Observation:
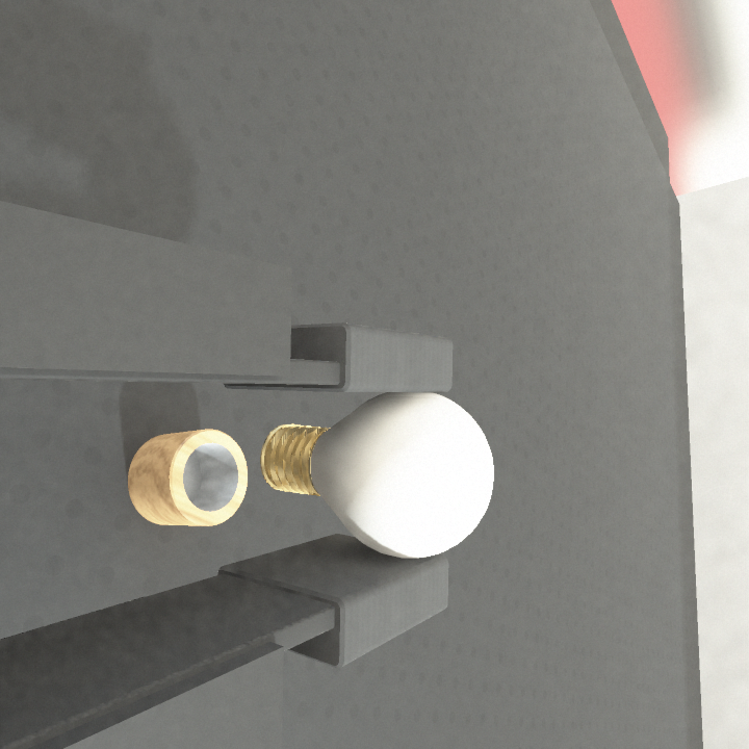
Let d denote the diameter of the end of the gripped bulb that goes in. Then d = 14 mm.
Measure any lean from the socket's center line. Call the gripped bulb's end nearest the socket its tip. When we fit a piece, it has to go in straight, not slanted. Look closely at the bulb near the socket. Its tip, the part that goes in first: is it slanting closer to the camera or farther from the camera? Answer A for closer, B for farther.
A
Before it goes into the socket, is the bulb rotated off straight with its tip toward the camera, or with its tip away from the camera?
It's rotated with its tip toward the camera.
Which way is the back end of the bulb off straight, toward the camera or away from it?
Away from the camera, by 2.3°.
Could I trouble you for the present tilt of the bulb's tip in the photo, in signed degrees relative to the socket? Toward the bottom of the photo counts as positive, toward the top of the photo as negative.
-7.9°
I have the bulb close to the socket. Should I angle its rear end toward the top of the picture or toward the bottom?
Top
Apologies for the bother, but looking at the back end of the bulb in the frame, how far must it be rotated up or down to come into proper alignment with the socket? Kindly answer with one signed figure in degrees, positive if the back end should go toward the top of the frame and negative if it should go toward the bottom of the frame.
+7.9°
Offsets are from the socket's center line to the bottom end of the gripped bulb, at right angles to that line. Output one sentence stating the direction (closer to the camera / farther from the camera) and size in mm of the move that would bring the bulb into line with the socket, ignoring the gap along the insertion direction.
Move it 2 mm closer to the camera.
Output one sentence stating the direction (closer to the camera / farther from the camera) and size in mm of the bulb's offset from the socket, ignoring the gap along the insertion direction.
The bulb is 2 mm farther from the camera.
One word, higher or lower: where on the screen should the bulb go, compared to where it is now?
lower
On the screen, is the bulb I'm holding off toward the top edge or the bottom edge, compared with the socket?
top
